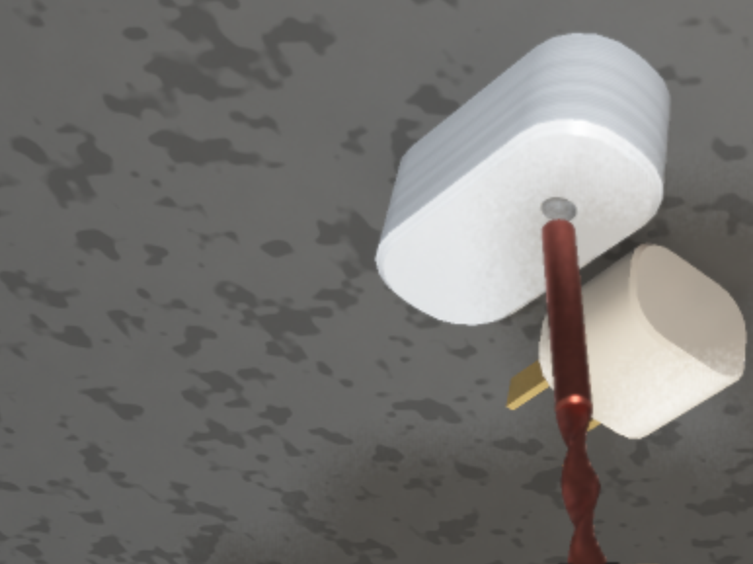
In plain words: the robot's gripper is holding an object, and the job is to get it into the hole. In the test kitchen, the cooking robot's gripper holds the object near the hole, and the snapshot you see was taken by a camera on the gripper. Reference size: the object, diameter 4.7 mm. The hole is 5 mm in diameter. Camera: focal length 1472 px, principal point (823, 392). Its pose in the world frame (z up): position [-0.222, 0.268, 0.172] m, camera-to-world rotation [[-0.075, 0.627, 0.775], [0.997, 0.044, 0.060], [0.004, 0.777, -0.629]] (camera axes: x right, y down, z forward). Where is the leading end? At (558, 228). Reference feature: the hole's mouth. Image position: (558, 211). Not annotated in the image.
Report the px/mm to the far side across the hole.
5.0

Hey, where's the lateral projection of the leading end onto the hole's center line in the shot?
(555, 232)

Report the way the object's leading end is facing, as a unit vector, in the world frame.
[0.00, -0.17, -0.99]

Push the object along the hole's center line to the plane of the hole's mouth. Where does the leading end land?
(561, 207)

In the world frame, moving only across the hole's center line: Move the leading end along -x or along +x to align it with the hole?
+x

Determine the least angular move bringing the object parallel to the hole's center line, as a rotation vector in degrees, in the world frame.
[10, 0, 0]

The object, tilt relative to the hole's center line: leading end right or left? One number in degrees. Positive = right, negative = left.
-10

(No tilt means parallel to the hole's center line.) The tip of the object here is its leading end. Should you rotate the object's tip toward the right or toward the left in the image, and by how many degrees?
Toward the right, 10°

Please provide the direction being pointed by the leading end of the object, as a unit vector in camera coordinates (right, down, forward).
[-0.17, -0.77, 0.61]

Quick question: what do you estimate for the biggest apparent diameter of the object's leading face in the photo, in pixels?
27 px

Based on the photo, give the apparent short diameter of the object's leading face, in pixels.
19 px

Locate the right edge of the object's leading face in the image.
(571, 229)

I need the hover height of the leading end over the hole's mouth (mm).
4 mm

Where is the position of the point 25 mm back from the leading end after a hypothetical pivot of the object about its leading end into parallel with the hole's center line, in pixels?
(536, 365)

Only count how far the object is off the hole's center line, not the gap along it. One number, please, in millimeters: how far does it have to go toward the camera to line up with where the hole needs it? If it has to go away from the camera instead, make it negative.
-1 mm
